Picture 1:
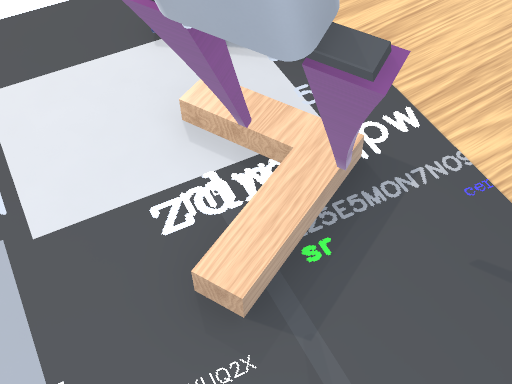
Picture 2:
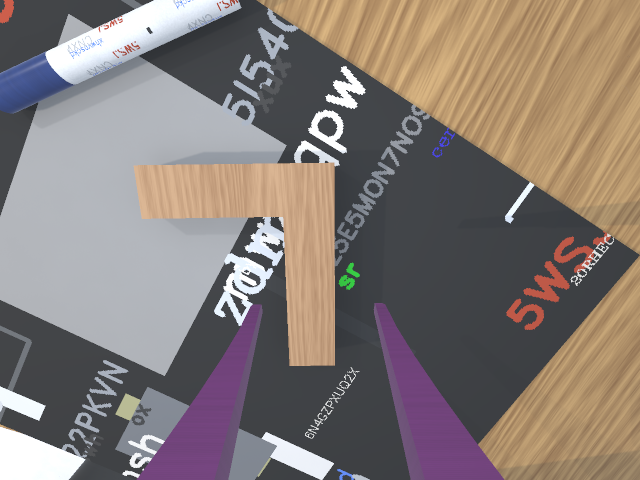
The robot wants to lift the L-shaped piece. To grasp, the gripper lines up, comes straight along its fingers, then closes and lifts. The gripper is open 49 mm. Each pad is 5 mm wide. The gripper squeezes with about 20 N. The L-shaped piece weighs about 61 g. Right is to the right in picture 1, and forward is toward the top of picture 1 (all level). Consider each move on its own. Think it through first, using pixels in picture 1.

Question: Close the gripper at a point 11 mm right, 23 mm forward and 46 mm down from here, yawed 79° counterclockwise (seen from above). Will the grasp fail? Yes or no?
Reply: Open fingertips: (279, 198) and (337, 149)
Their height above the table: 13 mm
Way in: a finger hits the L-shaped piece at (343, 147).
Answer: Yes

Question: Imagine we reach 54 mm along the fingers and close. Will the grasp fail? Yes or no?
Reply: Open fingertips: (270, 172) and (349, 208)
Their height above the table: 9 mm
Way in: clear.
The fingers overlap it by 10 mm from their tips.
Width at the pads: 29 mm
Once gripped, the pads press on it head-on.
Weight: about 61 g
Center of mass: (269, 170)
The pads can hold that.
Answer: No

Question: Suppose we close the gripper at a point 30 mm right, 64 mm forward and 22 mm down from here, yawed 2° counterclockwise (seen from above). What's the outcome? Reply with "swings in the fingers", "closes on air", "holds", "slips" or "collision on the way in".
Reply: Open fingertips: (302, 75) and (382, 103)
Their height above the table: 37 mm
Way in: clear.
Between the pads: nothing. They close 57 mm to the side of it.
Answer: closes on air

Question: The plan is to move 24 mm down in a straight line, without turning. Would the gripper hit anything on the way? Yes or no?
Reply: Path of the gripper's tip: (293, 143) to (292, 178)
Height above the table: 59 mm to 35 mm
Nothing is in the way.
Answer: No

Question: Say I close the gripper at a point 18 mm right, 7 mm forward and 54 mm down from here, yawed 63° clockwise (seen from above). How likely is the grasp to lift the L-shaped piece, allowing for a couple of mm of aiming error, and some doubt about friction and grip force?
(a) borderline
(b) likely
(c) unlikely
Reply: Open fingertips: (323, 242) and (326, 172)
Their height above the table: 6 mm
Way in: a finger hits the L-shaped piece at (317, 153).
Answer: c

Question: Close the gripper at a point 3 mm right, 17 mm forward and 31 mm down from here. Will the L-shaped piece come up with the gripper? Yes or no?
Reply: Open fingertips: (256, 146) and (337, 182)
Their height above the table: 28 mm
Way in: clear.
Between the pads: nothing. They close 11 mm short of it.
Answer: No

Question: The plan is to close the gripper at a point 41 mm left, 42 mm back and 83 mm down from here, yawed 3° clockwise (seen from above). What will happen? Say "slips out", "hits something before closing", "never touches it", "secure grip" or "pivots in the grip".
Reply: Open fingertips: (178, 291) and (252, 339)
Their height above the table: -24 mm
Way in: a finger hits the table at (159, 281).
Answer: hits something before closing
